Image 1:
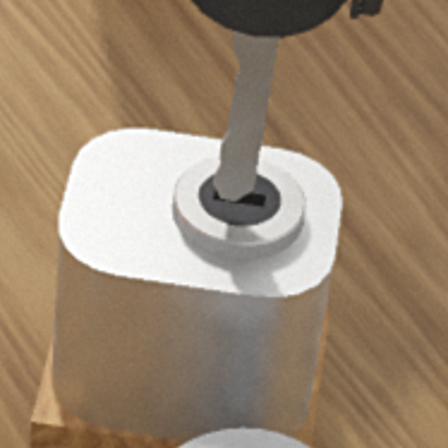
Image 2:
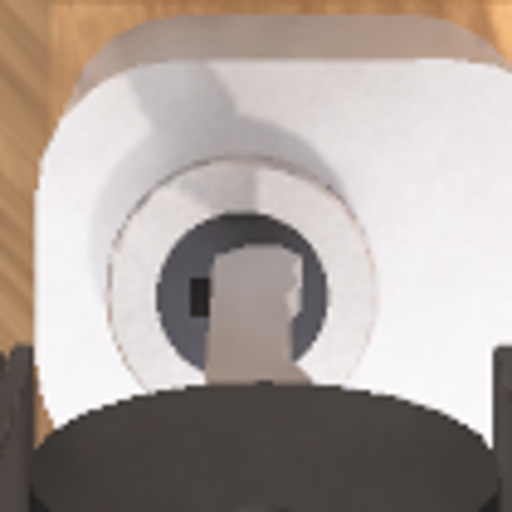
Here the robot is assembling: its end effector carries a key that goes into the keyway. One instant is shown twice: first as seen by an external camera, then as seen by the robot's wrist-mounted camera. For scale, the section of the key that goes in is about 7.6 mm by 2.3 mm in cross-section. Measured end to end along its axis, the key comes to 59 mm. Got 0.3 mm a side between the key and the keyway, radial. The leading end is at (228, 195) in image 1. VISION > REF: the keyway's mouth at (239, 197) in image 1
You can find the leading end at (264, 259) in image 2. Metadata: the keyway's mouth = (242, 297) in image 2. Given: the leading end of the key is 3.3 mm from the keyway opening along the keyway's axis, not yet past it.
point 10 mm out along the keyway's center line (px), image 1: (245, 151)
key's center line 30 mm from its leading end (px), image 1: (253, 41)
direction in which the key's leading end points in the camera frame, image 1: [-0.08, 0.80, 0.60]
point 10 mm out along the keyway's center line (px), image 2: (244, 327)
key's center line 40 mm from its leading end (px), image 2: (264, 453)
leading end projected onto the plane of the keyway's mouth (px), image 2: (263, 251)
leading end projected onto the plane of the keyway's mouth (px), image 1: (226, 210)
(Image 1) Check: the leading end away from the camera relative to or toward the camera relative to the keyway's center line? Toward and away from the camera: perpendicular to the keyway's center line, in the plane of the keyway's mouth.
toward
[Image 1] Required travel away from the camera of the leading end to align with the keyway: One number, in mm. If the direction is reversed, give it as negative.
3.6
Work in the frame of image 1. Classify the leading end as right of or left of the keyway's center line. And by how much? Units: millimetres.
left, 1.8 mm
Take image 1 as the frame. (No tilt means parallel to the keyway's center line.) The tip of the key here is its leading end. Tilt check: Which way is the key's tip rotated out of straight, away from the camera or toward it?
The tip is rotated 5° toward the camera.
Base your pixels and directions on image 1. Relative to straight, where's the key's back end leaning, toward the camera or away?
It's leaning away from the camera.
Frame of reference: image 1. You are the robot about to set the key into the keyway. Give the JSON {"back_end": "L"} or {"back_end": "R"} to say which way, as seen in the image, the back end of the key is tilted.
{"back_end": "R"}
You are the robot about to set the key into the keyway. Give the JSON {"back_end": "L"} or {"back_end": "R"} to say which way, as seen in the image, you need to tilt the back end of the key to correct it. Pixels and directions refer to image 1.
{"back_end": "L"}
